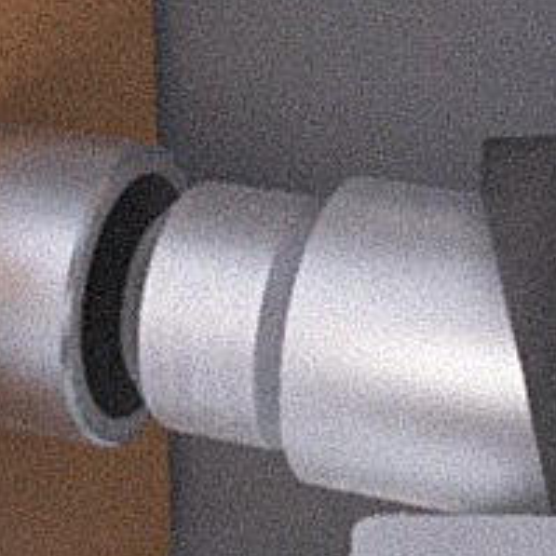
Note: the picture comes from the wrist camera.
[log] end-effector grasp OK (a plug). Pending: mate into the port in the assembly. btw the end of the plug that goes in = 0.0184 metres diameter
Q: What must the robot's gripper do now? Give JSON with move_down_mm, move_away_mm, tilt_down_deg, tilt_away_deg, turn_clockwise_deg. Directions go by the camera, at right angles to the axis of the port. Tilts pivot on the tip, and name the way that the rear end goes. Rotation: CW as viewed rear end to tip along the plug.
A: {"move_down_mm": 0.0, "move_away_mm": 0.0, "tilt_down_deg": 0, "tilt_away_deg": 0, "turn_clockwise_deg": 0}

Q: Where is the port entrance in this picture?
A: (137, 296)

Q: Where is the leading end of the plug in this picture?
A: (160, 299)

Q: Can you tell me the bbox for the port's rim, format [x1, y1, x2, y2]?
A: [79, 172, 189, 419]

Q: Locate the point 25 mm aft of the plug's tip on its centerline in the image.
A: (486, 357)

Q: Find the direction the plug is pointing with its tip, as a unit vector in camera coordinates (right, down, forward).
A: [-0.93, -0.17, 0.33]

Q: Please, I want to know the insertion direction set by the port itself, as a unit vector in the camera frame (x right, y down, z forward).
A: [-0.93, -0.17, 0.33]

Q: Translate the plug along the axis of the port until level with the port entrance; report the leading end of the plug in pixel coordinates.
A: (137, 296)
